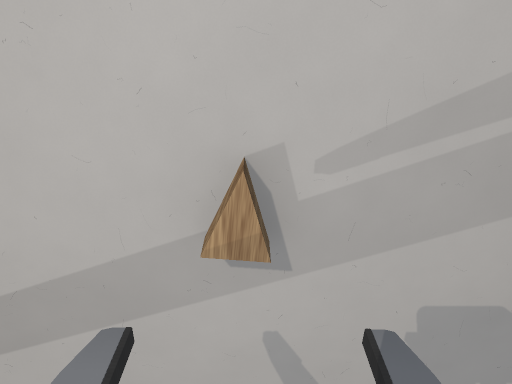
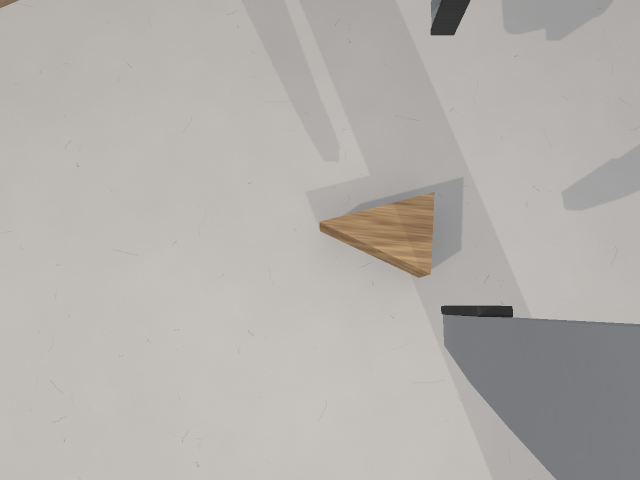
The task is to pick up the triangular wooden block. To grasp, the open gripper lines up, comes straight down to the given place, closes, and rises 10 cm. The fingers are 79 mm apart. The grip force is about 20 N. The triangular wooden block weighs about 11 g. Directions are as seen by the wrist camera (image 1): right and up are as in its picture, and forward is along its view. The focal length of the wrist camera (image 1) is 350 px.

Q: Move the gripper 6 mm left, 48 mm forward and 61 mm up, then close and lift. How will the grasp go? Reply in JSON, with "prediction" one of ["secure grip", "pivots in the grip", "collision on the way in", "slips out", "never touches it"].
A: {"prediction": "secure grip"}

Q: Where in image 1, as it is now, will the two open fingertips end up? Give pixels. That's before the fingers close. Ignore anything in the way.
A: [156, 166] and [321, 169]

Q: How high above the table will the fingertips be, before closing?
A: 13 mm

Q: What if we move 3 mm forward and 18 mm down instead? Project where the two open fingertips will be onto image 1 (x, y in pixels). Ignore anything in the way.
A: [136, 380] and [360, 381]

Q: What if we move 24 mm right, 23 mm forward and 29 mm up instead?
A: [213, 240] and [404, 242]
